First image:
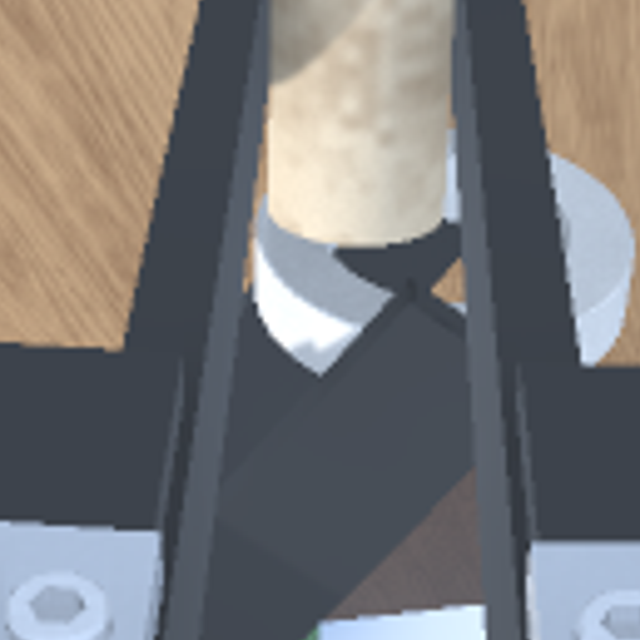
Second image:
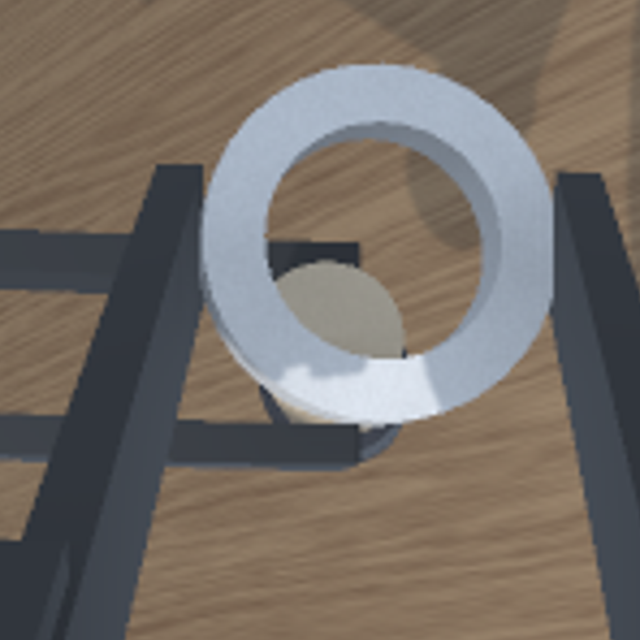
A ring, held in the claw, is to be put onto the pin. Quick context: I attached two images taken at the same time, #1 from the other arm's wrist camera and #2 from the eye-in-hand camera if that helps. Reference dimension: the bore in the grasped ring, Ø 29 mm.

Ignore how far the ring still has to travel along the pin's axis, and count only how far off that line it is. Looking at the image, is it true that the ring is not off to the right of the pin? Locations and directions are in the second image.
No

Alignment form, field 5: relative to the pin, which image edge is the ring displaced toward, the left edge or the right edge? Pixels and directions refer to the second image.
Right edge

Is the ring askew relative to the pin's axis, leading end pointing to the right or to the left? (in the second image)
Left

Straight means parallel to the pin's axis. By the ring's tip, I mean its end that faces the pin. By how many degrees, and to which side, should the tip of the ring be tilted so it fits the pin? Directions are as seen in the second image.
11° to the right

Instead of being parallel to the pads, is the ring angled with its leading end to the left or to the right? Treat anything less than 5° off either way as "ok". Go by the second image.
Left

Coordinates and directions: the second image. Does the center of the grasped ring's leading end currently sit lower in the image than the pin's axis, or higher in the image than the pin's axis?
Higher

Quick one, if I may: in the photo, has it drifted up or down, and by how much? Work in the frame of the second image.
Up, 10.4 mm
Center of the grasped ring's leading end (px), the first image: [446, 226]
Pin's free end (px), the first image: [356, 209]
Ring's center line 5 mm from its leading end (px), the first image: [443, 261]
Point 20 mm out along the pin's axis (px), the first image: [351, 366]
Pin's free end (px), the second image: [326, 338]
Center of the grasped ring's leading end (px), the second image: [371, 251]
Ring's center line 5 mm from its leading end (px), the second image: [378, 244]
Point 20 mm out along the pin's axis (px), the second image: [321, 315]
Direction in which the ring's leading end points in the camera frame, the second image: [-0.17, 0.25, 0.95]
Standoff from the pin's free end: 4.3 mm
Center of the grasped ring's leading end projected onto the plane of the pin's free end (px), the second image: [371, 257]
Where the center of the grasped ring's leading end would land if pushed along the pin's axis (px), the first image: [447, 192]
